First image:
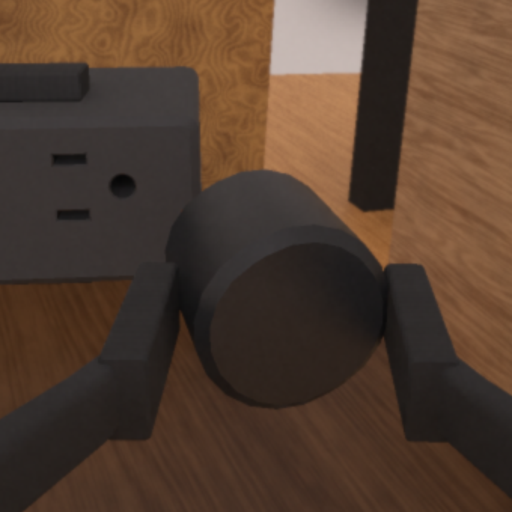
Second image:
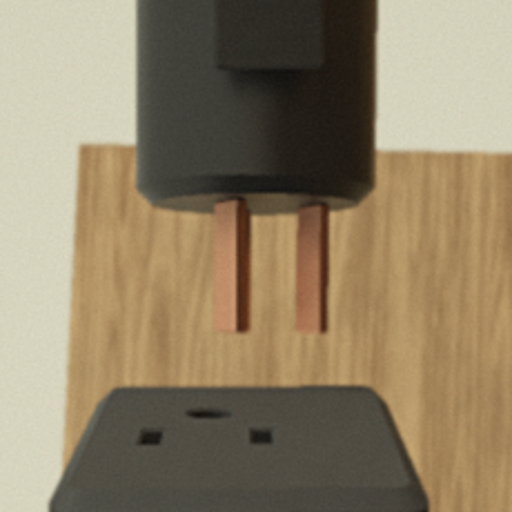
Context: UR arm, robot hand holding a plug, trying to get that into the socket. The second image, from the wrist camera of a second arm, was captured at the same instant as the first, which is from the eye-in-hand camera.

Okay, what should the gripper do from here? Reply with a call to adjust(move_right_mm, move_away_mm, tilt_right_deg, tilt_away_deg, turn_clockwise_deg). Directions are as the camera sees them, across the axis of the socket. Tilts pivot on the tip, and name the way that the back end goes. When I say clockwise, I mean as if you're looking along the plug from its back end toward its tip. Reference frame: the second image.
adjust(-5.9, -28.7, -1, -11, 28)
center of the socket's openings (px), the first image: (95, 187)
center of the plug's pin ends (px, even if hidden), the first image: (228, 215)
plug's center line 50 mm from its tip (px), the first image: (294, 319)
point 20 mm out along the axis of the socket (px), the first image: (84, 218)
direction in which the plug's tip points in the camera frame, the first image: [-0.28, -0.29, 0.92]
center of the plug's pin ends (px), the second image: (253, 333)
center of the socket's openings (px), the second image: (208, 424)
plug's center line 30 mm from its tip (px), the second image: (255, 115)
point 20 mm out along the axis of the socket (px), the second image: (206, 255)
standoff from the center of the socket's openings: 6 mm
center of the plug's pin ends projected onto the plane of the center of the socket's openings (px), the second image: (253, 373)
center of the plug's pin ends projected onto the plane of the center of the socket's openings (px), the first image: (227, 207)
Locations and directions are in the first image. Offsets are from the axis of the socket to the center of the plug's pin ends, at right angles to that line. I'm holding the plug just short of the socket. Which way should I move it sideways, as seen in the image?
Left.
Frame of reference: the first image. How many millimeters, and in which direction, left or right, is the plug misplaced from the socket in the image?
29 mm, right
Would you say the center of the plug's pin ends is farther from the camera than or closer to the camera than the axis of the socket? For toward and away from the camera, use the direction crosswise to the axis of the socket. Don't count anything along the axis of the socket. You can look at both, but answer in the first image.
farther
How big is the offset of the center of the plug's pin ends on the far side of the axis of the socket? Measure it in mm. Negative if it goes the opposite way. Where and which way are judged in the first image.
+1
